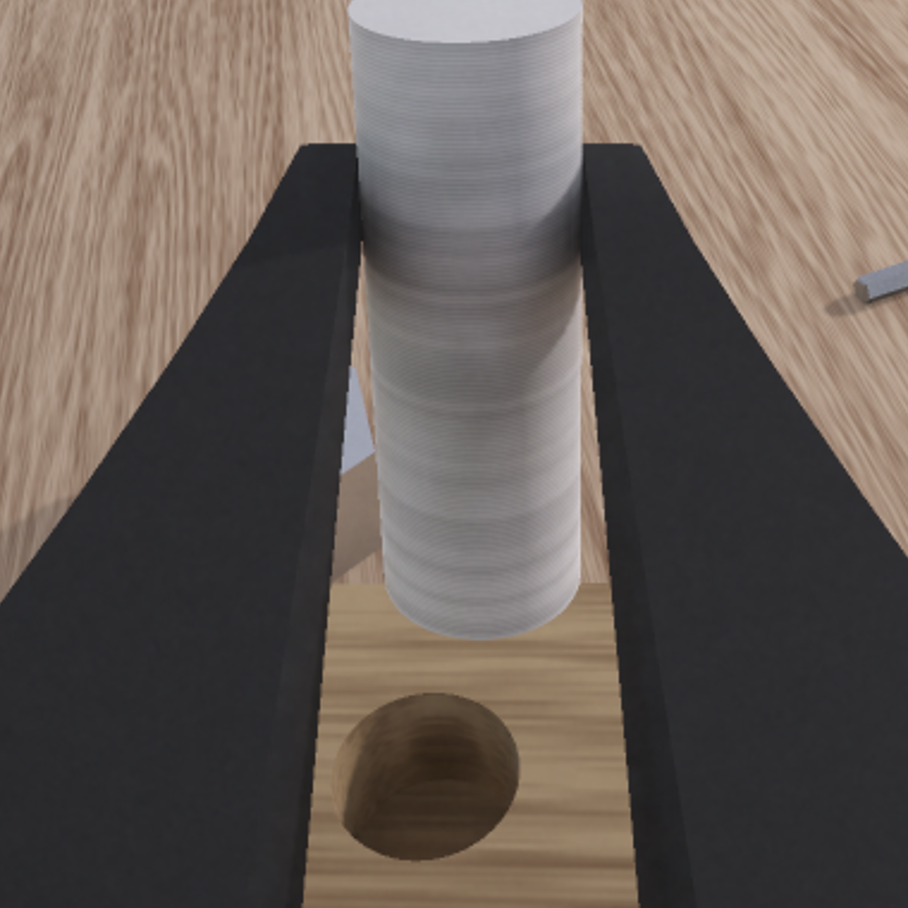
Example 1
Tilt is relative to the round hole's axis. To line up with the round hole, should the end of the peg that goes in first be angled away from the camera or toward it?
away
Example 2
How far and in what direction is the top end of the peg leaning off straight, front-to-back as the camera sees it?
7° away from the camera
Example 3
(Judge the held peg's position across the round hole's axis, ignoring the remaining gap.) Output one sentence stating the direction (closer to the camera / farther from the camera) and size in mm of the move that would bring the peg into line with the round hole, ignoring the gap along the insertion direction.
Move it 4 mm closer to the camera.
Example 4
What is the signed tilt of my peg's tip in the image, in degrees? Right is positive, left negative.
-5°
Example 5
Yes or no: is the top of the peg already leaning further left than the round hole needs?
no
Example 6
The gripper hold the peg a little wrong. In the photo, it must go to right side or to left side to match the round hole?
Left side
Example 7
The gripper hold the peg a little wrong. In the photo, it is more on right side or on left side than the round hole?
Right side
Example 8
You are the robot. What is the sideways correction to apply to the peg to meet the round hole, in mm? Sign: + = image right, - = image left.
-9 mm
